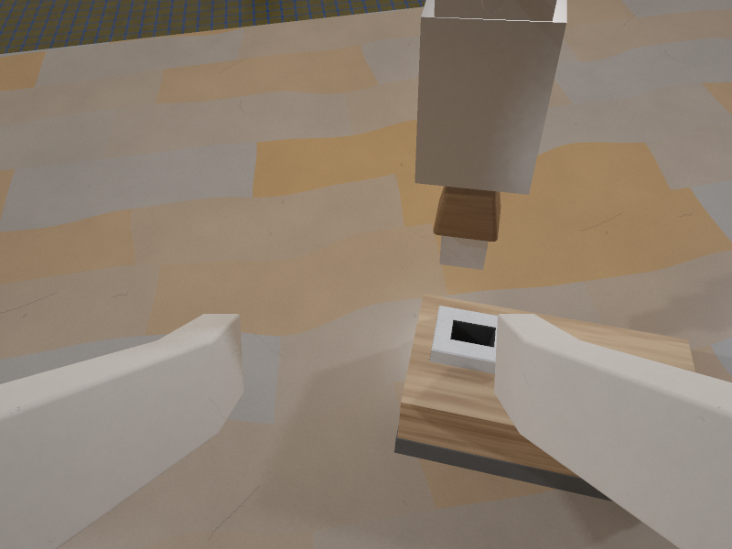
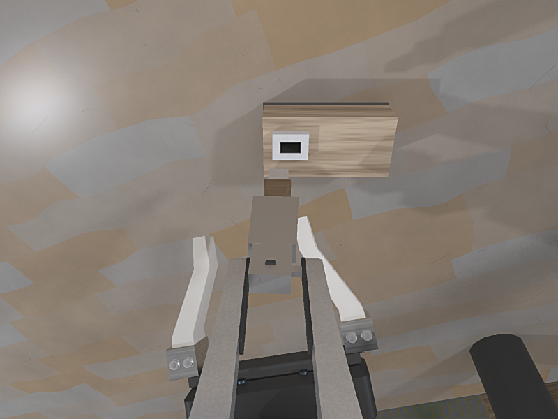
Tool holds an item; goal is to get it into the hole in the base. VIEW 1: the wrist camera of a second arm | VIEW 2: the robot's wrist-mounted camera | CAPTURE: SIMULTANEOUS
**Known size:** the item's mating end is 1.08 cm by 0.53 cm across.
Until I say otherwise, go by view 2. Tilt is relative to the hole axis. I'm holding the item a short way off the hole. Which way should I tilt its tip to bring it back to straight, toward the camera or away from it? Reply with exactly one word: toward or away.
away
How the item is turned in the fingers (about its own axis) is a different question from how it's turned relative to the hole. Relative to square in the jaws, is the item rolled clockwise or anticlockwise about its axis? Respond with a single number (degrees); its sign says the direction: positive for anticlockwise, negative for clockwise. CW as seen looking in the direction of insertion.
0
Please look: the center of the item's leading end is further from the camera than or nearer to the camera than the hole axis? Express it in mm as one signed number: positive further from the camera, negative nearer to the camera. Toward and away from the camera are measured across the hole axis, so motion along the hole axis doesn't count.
0.9
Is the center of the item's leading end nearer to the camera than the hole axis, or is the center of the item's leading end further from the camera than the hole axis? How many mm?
0.9 mm further
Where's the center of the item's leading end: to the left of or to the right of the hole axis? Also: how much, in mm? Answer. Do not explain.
7.6 mm left
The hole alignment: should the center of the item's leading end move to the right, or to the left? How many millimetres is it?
7.6 mm right
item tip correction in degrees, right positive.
-3
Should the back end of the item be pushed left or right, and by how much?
Right, 3°
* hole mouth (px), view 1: [473, 333]
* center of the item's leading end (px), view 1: [462, 259]
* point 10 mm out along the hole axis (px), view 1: [478, 313]
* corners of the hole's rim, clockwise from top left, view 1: [454, 320], [494, 328], [493, 346], [451, 338]
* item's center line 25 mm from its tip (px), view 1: [471, 186]
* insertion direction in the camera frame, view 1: [0.00, 0.66, 0.75]
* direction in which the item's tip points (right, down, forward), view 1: [0.07, 0.58, 0.81]
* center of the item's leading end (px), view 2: [278, 172]
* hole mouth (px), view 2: [290, 147]
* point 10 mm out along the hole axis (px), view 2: [291, 154]
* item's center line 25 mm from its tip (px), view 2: [276, 199]
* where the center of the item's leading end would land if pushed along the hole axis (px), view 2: [278, 149]
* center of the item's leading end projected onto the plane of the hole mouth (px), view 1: [447, 332]
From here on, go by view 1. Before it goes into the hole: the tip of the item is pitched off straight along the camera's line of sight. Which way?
Away from the lens
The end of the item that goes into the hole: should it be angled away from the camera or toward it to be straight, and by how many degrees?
Toward the camera, 7°
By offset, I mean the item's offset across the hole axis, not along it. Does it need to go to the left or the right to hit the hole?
right
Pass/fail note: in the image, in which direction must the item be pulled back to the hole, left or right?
Right
